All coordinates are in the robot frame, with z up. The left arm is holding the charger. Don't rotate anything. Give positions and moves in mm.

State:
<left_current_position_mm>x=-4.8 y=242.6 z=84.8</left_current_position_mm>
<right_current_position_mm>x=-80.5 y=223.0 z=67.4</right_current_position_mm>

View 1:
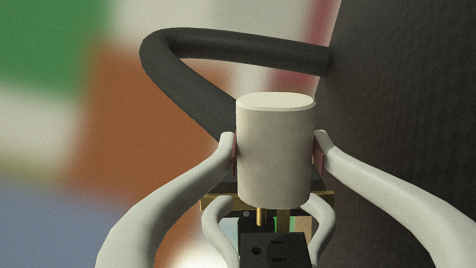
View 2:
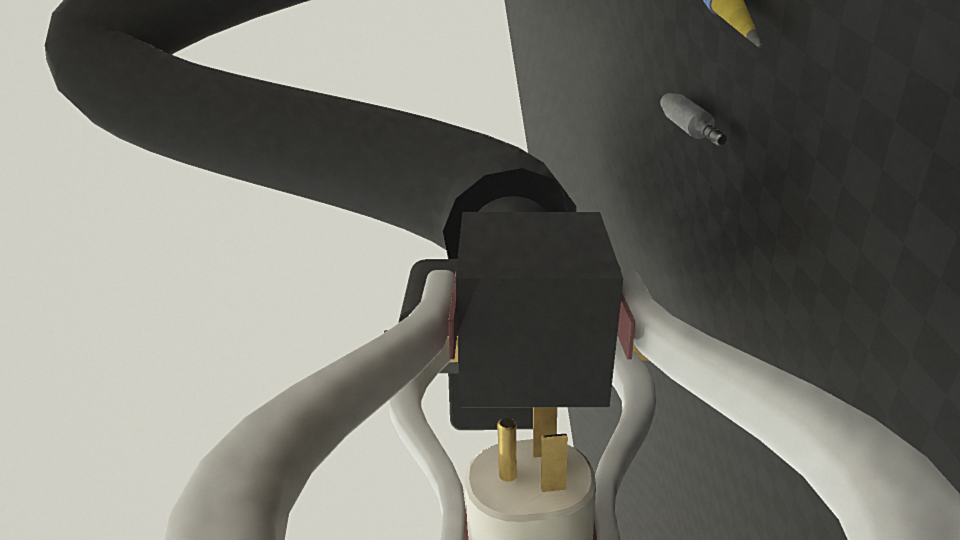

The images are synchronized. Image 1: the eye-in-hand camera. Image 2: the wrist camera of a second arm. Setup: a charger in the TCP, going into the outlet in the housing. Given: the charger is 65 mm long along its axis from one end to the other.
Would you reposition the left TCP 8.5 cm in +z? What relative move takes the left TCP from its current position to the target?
x=0.0 y=0.0 z=85.0
